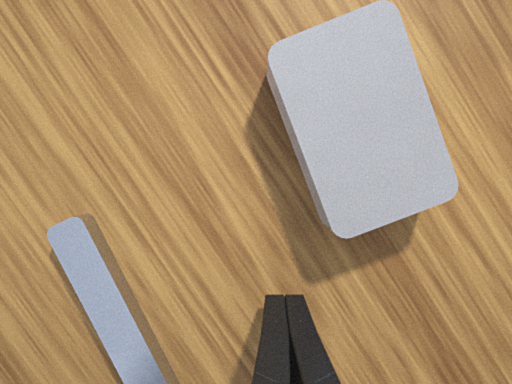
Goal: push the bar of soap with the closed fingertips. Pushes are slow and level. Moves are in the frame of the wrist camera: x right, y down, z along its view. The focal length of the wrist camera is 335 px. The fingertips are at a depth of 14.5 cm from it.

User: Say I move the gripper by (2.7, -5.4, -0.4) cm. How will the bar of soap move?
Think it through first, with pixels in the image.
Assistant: The push goes from (284, 318) to (348, 194).
In the image, it goes mostly up.
The center of mass is at (355, 126). Projected to the push's height, it's at (351, 127).
The push's line passes right of the center of mass.
Pushing up, right of the center of mass, turns it counterclockwise.
Answer: It slides, and turns counterclockwise by about 10° (seen from above).

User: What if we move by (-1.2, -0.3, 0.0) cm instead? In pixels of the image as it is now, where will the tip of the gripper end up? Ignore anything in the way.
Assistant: (257, 311)

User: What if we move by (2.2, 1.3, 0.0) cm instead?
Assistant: (334, 347)

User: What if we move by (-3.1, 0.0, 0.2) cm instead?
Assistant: (213, 316)
